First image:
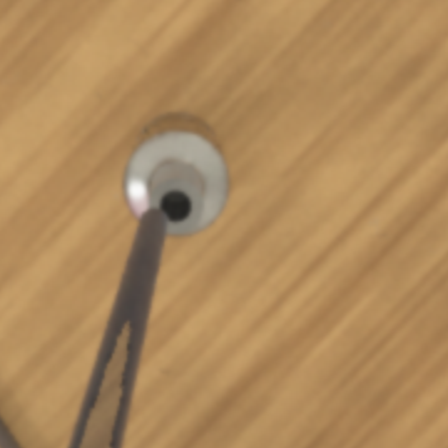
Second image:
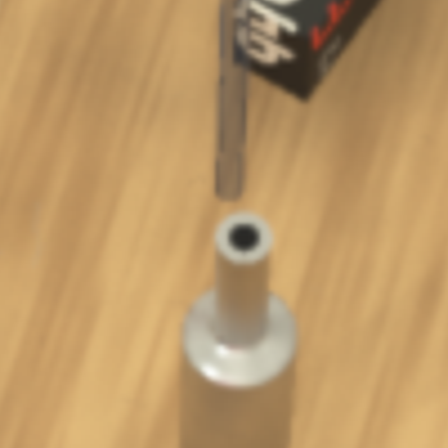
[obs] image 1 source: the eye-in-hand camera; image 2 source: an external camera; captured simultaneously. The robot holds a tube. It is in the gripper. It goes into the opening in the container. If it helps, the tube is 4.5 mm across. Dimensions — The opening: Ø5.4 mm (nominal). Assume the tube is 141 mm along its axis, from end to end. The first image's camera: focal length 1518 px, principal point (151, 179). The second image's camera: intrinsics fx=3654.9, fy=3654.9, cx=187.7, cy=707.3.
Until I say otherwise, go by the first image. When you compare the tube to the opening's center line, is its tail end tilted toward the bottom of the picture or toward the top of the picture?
down

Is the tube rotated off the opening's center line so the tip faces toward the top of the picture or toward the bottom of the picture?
up

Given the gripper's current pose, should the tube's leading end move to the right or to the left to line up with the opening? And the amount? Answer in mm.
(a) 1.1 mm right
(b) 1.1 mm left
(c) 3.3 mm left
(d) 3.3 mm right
d

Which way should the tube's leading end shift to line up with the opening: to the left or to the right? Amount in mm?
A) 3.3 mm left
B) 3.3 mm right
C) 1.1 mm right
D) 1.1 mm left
B

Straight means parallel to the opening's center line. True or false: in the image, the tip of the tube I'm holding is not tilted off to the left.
True

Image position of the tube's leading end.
(154, 222)

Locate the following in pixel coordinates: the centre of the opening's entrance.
(175, 206)

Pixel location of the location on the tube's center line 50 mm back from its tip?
(134, 295)

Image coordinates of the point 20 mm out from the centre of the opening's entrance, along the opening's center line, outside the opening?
(175, 221)

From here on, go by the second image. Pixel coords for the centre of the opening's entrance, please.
(244, 237)

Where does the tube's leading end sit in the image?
(229, 189)

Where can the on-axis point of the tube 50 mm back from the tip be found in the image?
(234, 42)

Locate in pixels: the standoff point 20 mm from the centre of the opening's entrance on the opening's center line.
(246, 178)

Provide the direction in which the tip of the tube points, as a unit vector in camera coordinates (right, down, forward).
[-0.01, 0.30, 0.95]

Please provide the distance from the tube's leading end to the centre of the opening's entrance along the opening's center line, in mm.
19.2 mm

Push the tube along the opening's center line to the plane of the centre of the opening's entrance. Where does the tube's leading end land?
(227, 246)

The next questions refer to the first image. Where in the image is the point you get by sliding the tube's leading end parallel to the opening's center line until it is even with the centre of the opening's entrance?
(156, 207)
